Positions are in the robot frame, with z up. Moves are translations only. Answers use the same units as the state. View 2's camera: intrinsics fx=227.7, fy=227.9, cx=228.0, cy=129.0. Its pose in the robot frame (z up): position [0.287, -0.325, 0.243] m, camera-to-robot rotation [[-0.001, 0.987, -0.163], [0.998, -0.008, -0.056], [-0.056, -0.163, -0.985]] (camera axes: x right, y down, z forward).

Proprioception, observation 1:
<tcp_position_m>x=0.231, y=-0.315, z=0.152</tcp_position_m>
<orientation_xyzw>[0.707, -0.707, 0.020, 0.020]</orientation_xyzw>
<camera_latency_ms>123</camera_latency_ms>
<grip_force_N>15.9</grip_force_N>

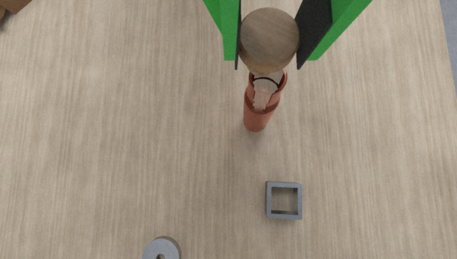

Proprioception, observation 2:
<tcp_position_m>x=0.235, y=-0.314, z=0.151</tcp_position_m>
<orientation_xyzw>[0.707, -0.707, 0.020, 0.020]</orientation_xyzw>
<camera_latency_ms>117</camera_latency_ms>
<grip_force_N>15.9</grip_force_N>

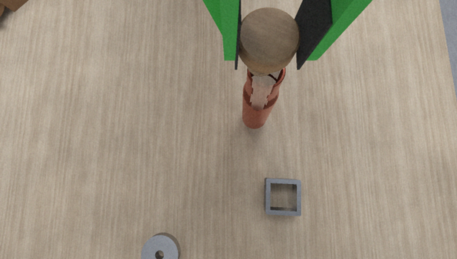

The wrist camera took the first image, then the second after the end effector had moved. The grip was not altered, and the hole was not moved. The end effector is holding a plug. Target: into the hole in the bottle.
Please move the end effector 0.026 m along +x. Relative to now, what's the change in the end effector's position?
x=0.026, y=0.000, z=0.000
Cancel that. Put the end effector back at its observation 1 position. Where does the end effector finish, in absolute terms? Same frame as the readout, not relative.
x=0.231, y=-0.315, z=0.152
